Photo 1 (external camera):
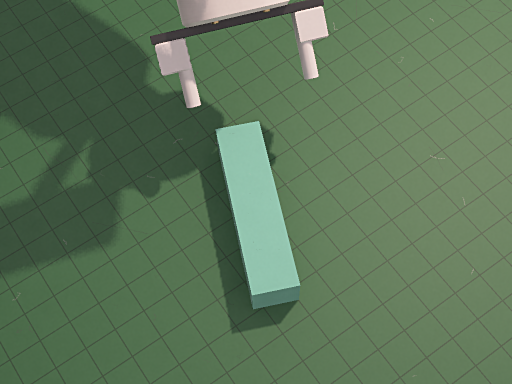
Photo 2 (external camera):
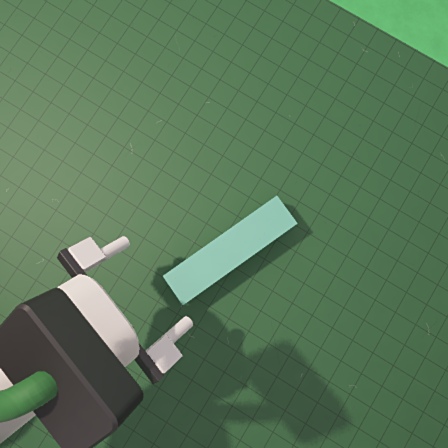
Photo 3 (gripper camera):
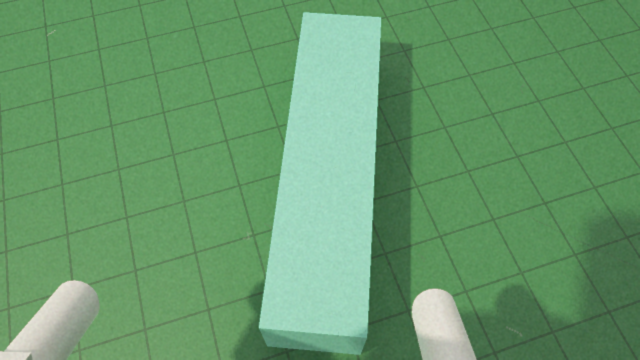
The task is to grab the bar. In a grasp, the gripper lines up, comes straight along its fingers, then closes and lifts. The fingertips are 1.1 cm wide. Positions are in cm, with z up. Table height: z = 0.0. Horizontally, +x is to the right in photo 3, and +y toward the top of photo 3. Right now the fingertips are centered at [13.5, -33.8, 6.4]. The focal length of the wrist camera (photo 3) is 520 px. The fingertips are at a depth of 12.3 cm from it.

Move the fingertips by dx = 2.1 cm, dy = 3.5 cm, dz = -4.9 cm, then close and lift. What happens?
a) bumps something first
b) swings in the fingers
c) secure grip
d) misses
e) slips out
c
